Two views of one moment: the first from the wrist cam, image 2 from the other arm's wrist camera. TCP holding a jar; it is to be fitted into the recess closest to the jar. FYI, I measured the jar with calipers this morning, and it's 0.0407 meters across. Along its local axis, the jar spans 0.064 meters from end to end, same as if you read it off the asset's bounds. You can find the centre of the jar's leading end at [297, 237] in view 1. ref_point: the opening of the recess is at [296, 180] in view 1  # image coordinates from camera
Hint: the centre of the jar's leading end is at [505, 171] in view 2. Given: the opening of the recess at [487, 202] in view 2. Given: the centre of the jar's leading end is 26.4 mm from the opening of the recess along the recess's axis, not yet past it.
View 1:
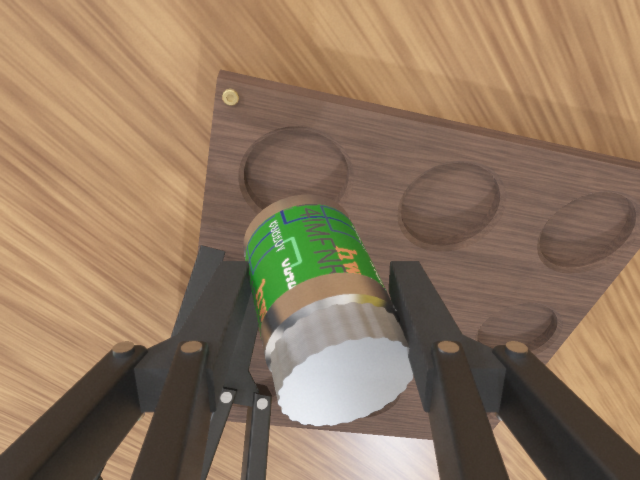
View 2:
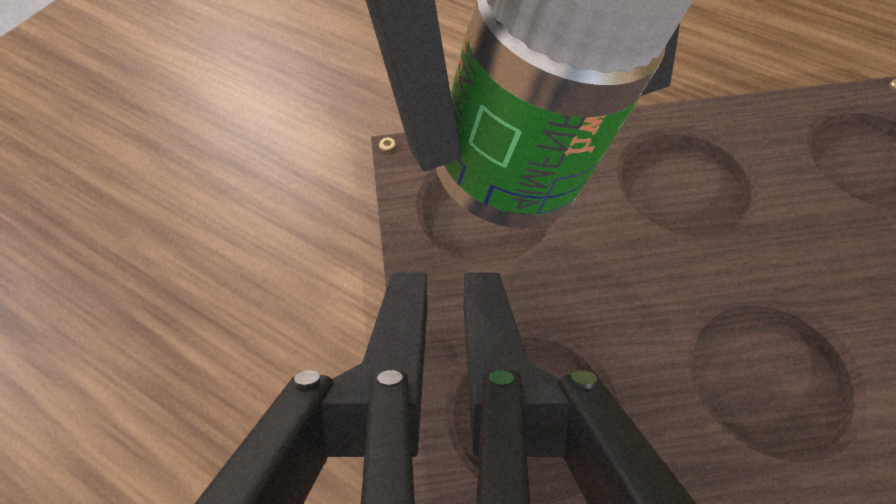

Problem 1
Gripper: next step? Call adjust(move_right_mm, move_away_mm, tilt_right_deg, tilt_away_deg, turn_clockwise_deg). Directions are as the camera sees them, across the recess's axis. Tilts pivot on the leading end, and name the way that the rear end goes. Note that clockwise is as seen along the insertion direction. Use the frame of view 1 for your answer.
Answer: adjust(-0.2, -8.9, -12, -2, 0)
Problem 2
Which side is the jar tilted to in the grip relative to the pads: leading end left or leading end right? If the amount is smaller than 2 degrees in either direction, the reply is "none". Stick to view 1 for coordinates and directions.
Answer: Left
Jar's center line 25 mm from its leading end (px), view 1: [314, 284]
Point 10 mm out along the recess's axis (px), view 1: [296, 193]
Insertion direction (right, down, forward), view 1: [-0.05, -0.61, 0.79]
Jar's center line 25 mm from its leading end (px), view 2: [534, 105]
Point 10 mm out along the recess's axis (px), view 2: [489, 184]
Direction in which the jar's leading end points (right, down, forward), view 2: [-0.19, 0.54, 0.82]
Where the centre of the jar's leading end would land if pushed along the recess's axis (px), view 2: [499, 224]
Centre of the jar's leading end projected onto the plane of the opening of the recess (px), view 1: [297, 199]
